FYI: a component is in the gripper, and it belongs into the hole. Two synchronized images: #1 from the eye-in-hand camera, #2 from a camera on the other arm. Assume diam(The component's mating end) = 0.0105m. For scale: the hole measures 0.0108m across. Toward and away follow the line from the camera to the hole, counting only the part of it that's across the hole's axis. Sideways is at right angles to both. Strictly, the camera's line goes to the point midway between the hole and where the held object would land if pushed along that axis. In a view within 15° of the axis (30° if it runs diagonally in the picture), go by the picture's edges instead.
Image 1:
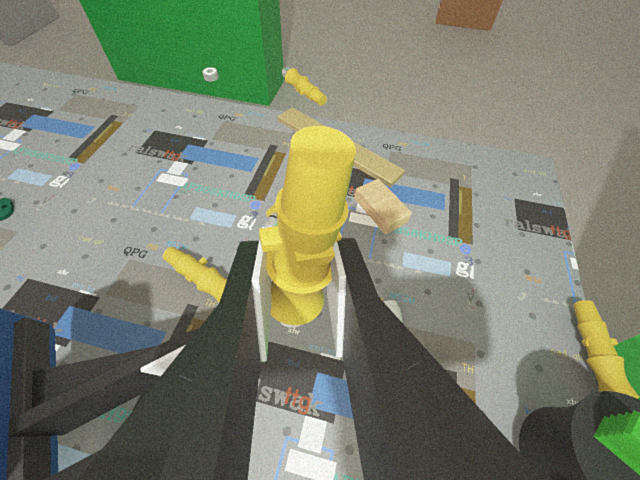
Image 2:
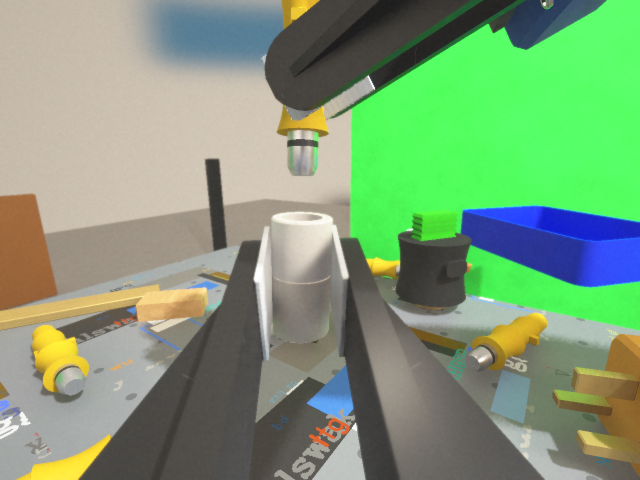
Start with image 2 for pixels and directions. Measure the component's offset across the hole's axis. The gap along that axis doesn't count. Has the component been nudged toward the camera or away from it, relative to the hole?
Away from it
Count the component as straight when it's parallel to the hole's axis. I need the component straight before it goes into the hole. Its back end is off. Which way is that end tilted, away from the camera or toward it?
Away from the camera.
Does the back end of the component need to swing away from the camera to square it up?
No
